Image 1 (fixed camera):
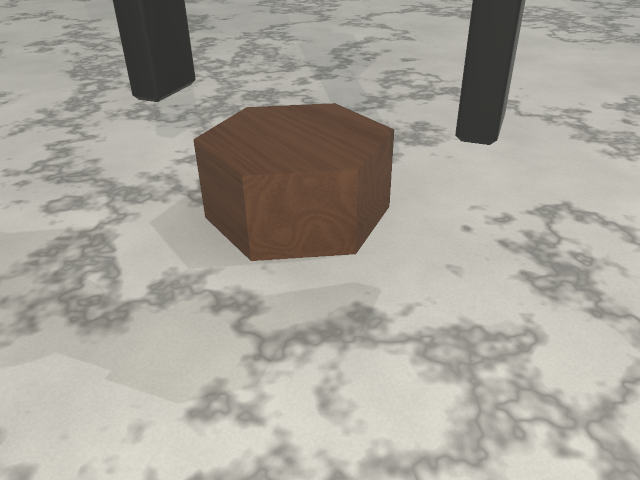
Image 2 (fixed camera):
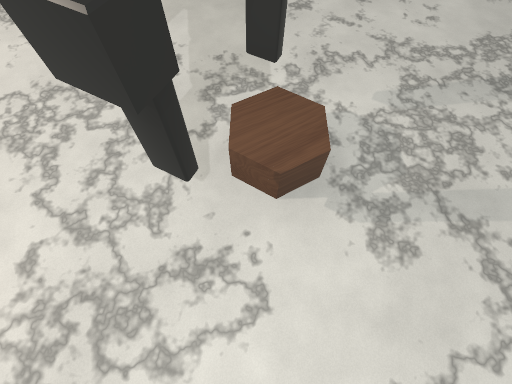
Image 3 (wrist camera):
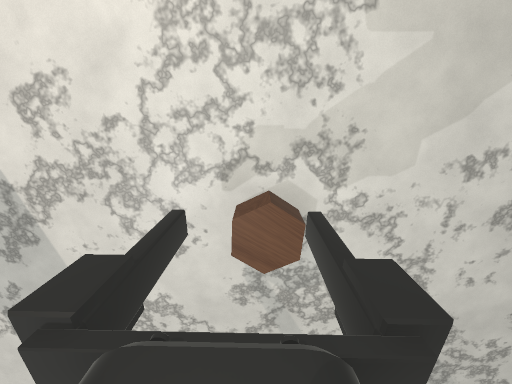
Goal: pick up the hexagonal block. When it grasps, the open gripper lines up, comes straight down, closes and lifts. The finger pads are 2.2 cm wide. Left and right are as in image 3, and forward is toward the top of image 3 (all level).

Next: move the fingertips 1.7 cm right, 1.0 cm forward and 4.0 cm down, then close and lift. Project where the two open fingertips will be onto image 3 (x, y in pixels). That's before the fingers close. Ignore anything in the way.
(219, 191) and (315, 193)

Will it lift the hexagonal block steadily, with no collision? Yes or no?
No

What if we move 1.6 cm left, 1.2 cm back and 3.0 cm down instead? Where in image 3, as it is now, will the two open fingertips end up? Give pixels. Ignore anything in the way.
(182, 218) and (278, 219)

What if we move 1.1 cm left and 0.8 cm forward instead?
(171, 212) and (291, 214)

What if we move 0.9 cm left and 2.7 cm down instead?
(187, 207) and (288, 209)

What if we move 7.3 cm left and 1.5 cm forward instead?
(84, 202) and (205, 204)
